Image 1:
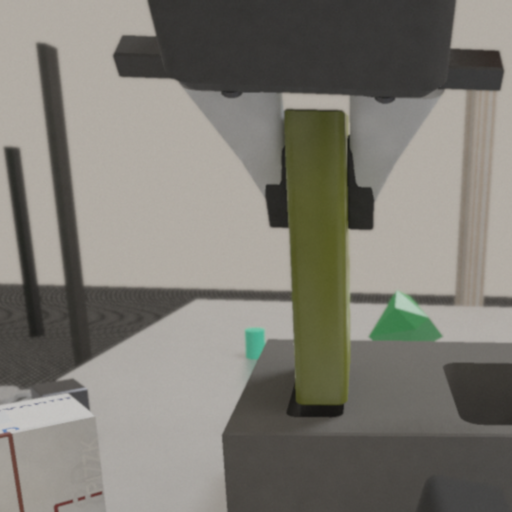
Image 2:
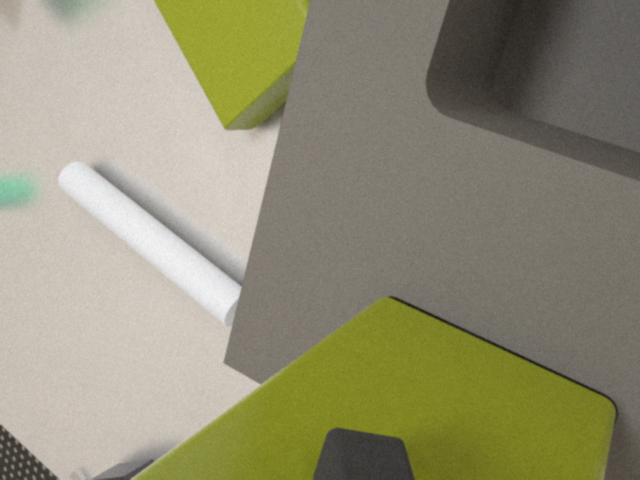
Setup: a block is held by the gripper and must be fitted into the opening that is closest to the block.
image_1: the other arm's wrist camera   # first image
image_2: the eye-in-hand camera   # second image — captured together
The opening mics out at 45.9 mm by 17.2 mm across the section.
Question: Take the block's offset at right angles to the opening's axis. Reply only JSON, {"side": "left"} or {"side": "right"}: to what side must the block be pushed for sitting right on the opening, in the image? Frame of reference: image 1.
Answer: {"side": "left"}
